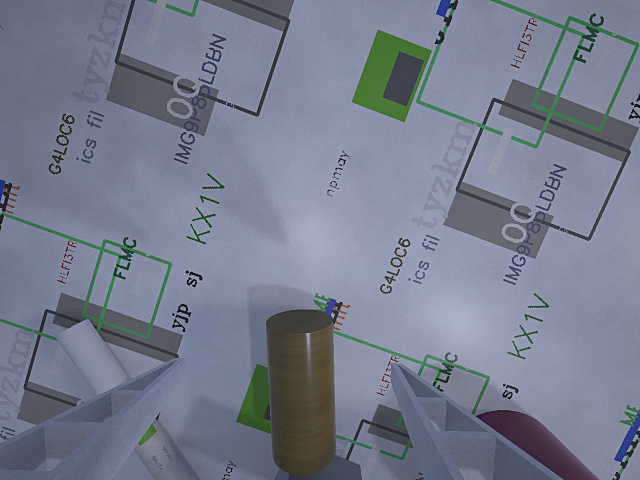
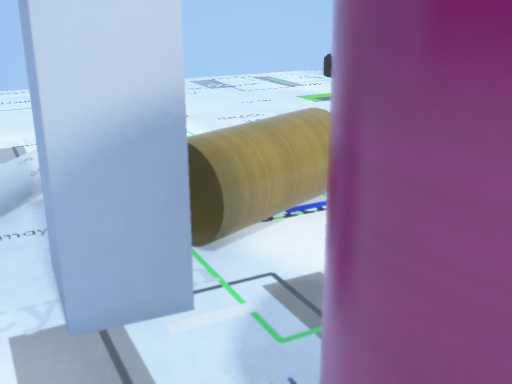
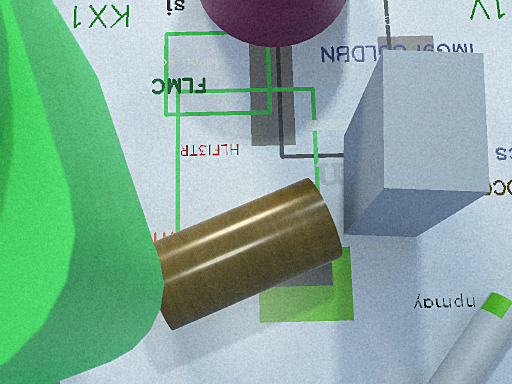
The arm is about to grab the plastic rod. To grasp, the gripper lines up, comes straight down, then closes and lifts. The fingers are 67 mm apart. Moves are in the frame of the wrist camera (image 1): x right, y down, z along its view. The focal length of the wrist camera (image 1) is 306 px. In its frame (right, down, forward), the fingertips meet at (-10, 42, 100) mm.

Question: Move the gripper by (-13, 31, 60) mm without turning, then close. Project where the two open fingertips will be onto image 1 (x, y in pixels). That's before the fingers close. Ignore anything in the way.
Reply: (210, 378) and (339, 381)

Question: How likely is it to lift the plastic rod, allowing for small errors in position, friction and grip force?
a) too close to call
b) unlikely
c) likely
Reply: c

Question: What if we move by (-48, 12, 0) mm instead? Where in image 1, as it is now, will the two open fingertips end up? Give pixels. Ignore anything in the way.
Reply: (39, 404) and (244, 409)

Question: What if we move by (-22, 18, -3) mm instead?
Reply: (113, 425) and (323, 431)

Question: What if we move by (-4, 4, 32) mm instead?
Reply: (209, 345) and (365, 349)

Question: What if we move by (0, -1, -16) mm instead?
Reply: (160, 386) and (404, 392)

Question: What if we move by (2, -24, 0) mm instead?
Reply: (193, 293) and (397, 298)

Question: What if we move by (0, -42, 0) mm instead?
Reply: (185, 237) and (390, 241)
